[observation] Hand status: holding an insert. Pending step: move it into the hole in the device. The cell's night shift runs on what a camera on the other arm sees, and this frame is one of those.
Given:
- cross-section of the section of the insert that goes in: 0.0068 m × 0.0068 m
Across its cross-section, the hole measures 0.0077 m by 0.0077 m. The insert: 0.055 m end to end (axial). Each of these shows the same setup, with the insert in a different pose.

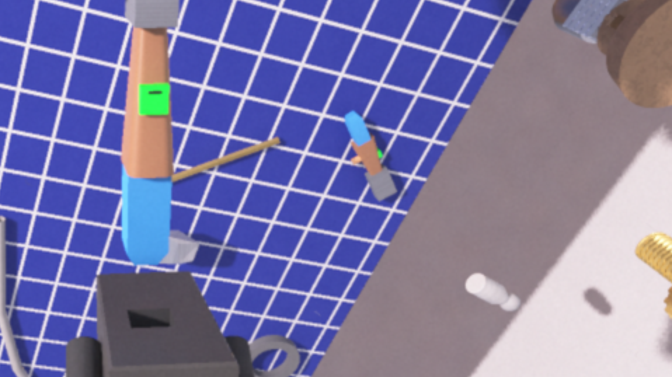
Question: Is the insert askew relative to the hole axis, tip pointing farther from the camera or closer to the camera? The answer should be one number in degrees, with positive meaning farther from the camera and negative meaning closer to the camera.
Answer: 8
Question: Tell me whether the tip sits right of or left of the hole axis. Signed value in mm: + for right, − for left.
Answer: -1.2
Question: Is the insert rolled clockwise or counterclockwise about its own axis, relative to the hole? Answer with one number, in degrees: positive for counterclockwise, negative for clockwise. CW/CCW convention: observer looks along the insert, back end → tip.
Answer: 2
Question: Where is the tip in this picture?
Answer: (144, 259)

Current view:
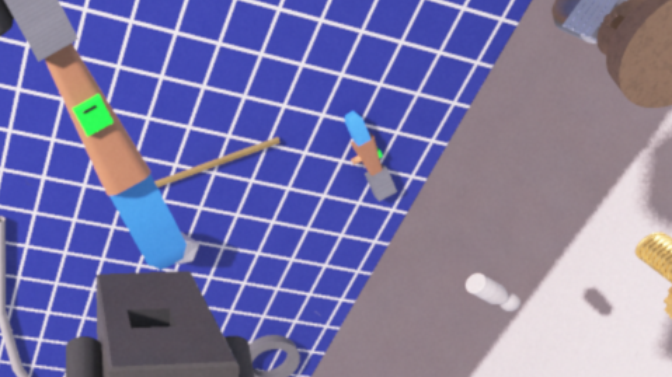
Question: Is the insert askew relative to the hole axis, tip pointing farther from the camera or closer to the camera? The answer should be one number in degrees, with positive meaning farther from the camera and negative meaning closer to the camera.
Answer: 14
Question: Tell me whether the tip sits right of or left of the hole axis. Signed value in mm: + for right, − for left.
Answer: 2.9
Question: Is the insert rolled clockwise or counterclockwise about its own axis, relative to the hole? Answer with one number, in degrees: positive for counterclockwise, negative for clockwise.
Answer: 4
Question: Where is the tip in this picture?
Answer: (169, 259)

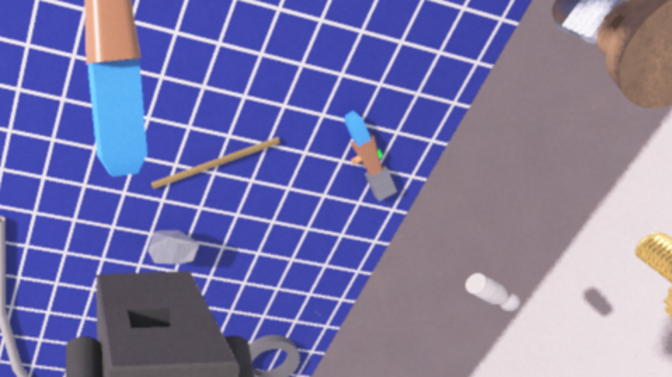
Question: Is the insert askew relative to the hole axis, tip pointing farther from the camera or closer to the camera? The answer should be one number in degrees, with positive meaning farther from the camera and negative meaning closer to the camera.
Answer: -4
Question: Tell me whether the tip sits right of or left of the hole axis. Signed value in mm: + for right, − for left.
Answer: -4.6
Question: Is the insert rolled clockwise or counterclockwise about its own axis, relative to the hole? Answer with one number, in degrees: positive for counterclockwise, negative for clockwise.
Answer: 4
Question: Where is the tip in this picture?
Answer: (123, 173)

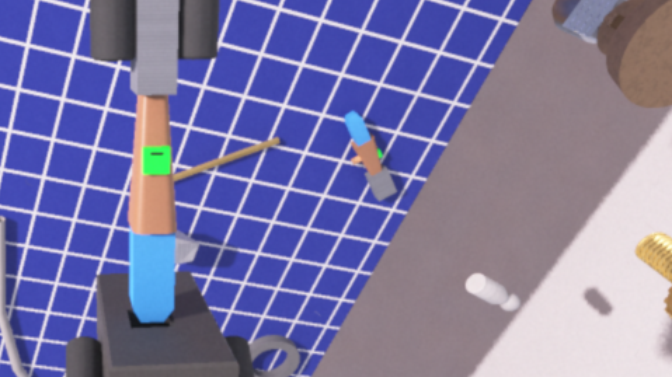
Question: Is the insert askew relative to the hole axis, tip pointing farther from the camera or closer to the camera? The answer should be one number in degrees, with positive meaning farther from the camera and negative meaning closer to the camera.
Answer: 0
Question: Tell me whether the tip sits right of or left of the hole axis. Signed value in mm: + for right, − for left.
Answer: 0.0
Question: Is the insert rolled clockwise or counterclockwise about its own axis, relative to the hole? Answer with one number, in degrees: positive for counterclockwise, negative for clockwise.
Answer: 0
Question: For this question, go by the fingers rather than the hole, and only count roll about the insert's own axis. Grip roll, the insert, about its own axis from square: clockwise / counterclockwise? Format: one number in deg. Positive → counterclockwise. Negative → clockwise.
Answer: 0
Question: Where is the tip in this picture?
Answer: (151, 317)

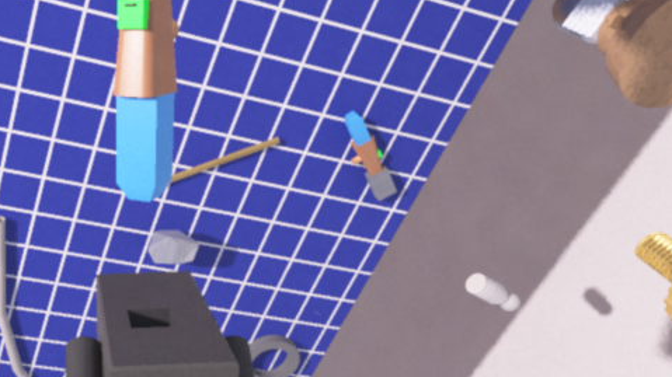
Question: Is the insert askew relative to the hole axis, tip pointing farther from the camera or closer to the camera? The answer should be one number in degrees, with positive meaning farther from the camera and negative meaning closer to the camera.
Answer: 0
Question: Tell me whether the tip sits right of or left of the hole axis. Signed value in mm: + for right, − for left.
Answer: -1.3
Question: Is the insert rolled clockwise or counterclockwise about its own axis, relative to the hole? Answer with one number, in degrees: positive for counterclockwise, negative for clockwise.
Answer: -32
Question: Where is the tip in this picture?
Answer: (144, 197)

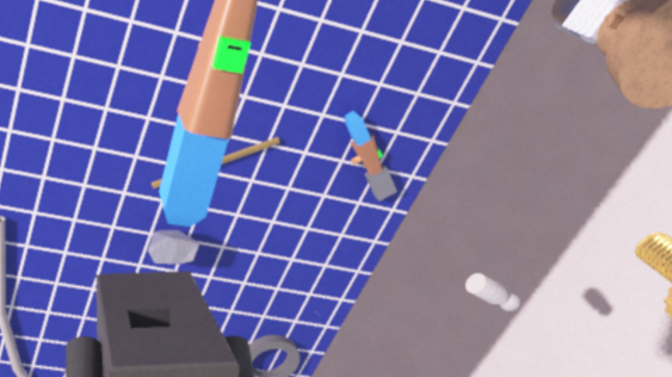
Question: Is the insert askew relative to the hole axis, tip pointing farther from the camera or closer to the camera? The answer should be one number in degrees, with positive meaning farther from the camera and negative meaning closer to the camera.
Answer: 11
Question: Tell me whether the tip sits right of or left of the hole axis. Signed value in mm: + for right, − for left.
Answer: 4.3
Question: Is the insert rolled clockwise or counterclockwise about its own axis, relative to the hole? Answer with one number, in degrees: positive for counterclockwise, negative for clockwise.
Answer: 0
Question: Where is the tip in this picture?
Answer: (177, 219)

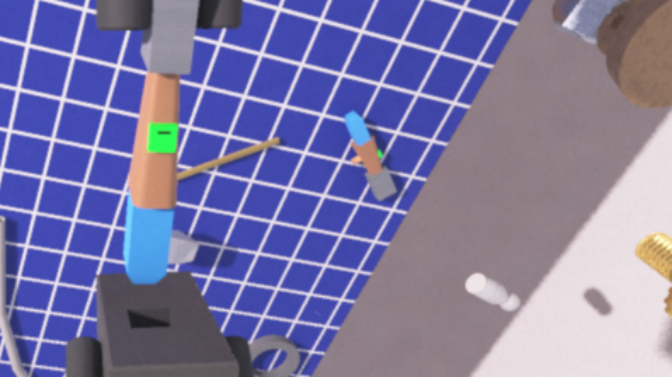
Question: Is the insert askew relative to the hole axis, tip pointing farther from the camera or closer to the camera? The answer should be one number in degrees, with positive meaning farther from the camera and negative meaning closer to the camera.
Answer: 13
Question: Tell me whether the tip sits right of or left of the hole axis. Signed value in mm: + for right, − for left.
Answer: -1.4
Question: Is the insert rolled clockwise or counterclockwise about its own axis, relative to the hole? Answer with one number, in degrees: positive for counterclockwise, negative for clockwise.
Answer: 1
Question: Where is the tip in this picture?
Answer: (143, 277)
